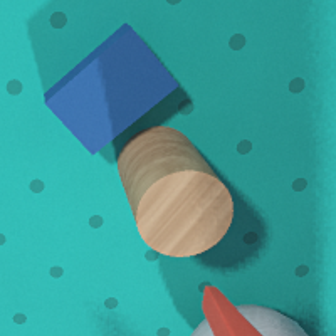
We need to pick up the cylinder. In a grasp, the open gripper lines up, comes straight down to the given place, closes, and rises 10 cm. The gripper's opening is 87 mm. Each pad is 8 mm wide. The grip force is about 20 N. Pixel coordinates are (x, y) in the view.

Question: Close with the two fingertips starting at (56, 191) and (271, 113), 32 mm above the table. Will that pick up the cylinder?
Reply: No.
